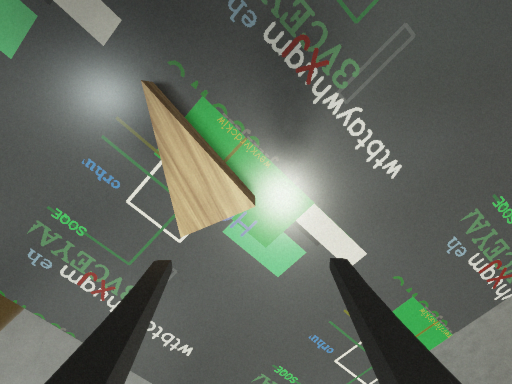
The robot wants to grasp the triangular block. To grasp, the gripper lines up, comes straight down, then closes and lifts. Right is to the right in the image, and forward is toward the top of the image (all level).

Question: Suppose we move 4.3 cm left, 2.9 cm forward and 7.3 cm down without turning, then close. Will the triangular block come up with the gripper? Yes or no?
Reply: Yes
